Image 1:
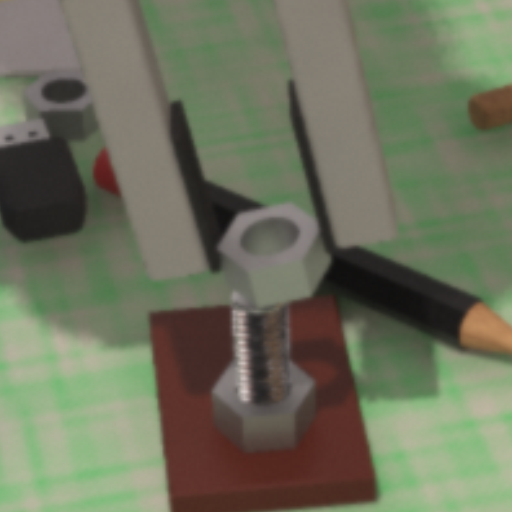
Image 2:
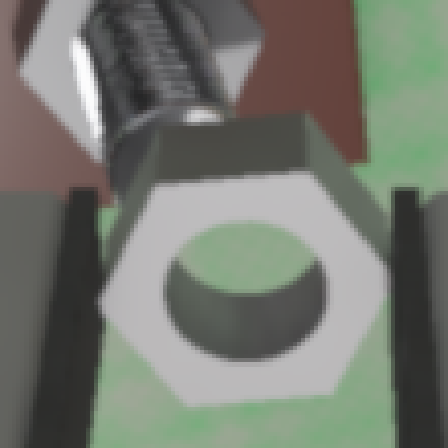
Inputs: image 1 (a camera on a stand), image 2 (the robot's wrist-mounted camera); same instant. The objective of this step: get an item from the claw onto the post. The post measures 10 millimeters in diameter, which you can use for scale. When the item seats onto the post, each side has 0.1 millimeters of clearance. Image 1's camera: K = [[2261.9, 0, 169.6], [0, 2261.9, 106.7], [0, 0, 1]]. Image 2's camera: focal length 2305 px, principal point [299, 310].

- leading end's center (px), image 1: [279, 274]
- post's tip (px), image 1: [259, 293]
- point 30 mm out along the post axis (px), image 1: [253, 151]
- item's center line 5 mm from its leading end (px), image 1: [273, 252]
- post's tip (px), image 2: [180, 171]
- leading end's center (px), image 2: [246, 226]
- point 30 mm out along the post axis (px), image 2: [254, 400]
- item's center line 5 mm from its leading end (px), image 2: [246, 264]
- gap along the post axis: 5.4 mm
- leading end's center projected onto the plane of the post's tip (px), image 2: [233, 190]
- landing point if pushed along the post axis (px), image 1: [280, 299]

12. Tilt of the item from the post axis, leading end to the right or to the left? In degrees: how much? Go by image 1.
9.3° right

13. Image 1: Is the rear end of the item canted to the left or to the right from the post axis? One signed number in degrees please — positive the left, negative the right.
9.3

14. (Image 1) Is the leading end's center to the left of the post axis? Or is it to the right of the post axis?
right

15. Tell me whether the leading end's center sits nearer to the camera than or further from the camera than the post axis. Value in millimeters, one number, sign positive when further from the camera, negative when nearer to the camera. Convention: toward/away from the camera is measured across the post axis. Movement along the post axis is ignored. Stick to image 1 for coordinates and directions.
-1.7
